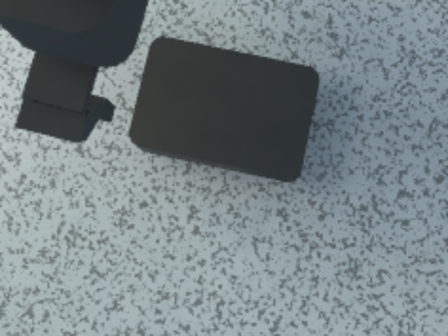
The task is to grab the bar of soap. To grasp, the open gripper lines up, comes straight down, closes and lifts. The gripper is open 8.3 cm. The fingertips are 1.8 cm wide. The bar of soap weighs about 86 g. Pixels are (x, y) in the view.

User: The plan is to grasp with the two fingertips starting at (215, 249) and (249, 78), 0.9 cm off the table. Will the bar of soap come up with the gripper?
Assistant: No
